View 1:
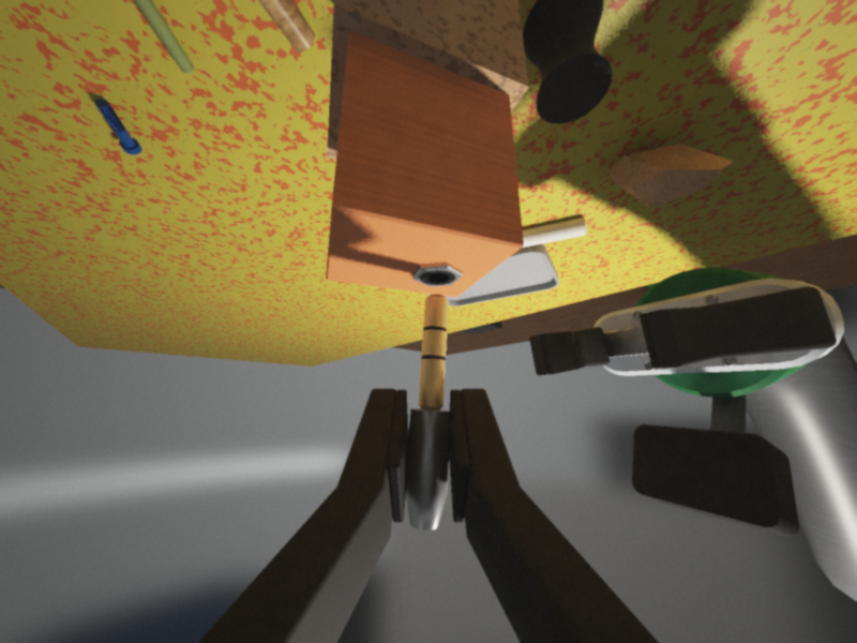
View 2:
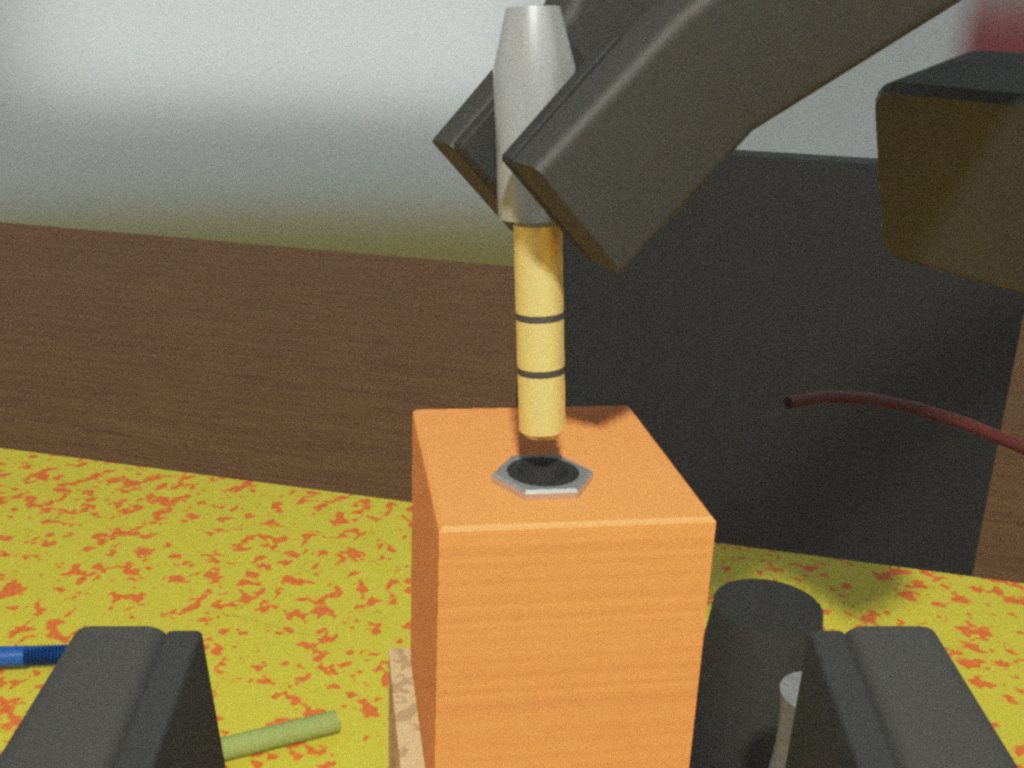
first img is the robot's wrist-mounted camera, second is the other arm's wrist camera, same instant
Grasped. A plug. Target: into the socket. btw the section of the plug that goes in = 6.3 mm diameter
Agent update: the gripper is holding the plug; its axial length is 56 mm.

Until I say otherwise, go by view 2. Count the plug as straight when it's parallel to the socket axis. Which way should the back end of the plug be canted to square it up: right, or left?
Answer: It should be canted right.
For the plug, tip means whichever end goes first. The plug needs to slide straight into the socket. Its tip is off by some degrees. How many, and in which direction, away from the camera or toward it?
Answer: 1.5 degrees, toward the camera.
